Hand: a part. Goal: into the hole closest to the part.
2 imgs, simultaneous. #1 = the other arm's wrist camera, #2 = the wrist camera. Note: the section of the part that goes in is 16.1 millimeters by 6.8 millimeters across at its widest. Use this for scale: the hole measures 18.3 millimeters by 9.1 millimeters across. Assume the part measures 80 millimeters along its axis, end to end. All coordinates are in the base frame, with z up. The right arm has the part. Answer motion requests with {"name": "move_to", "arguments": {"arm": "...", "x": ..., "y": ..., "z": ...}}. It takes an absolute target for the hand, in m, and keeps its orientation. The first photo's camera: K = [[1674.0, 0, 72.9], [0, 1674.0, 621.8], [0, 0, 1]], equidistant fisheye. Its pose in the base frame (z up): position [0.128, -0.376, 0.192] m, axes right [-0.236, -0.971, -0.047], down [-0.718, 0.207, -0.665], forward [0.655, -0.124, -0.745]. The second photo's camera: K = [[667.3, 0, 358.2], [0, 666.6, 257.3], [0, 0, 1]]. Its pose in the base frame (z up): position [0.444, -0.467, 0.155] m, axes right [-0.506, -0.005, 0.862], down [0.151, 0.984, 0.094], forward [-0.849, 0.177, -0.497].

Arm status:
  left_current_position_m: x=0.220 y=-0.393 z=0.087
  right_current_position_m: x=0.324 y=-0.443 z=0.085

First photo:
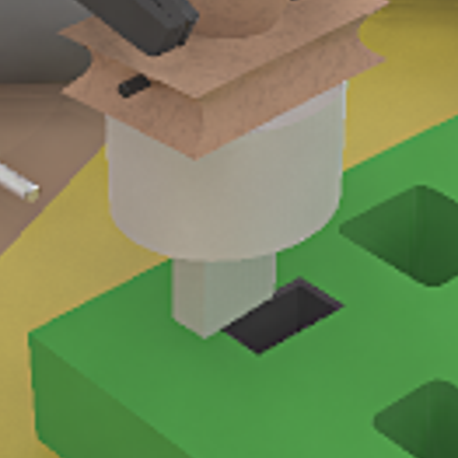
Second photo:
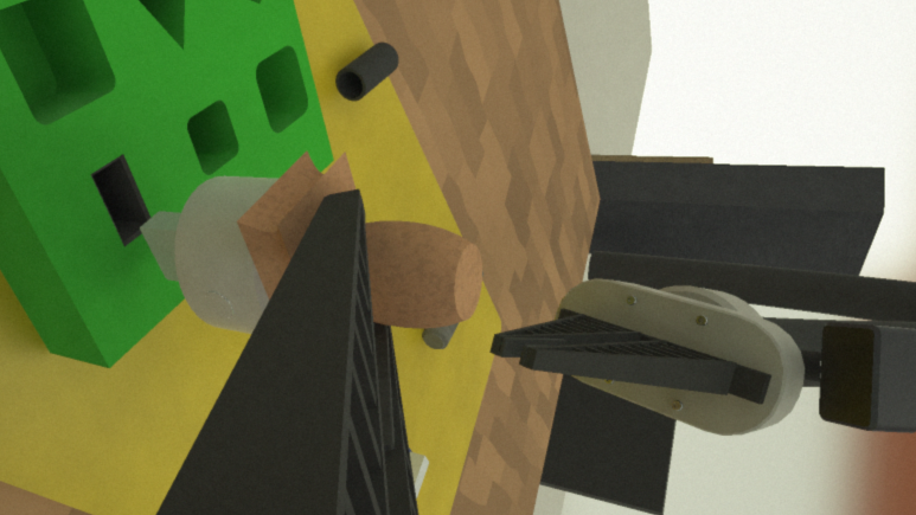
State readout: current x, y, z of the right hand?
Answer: x=0.324 y=-0.443 z=0.085
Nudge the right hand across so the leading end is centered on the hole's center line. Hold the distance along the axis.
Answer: {"name": "move_to", "arguments": {"arm": "right", "x": 0.329, "y": -0.454, "z": 0.085}}
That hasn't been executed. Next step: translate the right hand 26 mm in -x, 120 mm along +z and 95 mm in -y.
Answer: {"name": "move_to", "arguments": {"arm": "right", "x": 0.298, "y": -0.538, "z": 0.205}}
